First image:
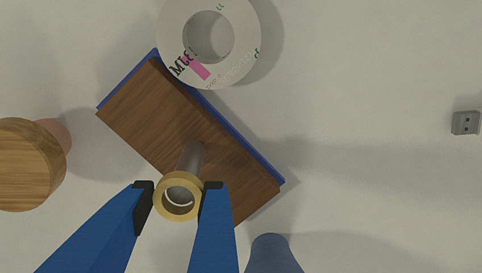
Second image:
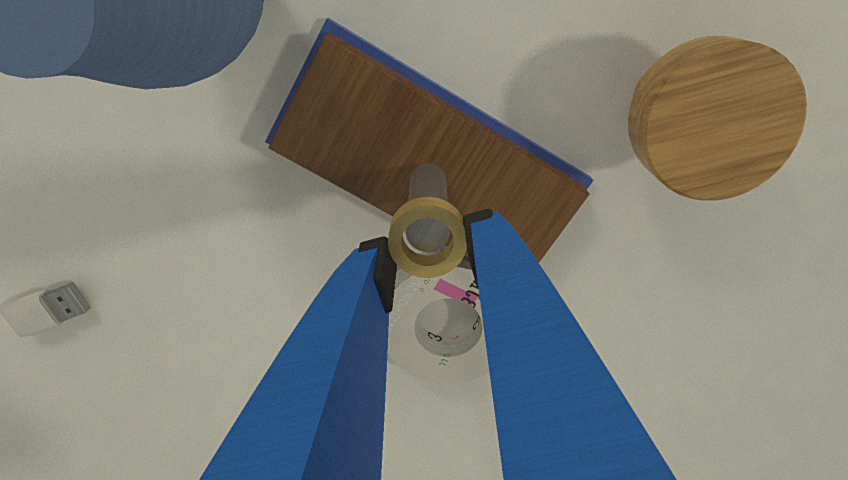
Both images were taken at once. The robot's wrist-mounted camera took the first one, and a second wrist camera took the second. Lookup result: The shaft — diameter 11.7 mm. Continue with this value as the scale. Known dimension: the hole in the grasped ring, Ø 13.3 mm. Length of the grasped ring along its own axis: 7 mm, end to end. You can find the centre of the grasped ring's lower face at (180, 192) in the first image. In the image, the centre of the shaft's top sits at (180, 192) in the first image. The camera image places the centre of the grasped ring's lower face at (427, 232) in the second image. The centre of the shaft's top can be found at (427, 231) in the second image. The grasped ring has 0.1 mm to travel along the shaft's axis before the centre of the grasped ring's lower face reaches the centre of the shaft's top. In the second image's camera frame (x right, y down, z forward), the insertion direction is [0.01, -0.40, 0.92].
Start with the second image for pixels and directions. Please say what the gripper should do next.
It's lined up and straight, so slide it straight on.
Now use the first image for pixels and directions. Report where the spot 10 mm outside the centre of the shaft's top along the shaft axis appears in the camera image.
(176, 205)
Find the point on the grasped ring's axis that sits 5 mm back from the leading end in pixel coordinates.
(178, 198)
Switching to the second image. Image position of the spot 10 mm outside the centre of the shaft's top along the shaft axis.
(427, 247)
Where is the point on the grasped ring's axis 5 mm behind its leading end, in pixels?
(427, 240)
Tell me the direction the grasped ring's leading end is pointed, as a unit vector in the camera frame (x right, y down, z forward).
[0.01, -0.40, 0.92]
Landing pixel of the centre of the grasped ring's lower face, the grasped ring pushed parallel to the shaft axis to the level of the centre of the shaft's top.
(427, 232)
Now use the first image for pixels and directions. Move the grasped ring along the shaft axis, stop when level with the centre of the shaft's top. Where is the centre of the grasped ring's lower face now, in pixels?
(180, 192)
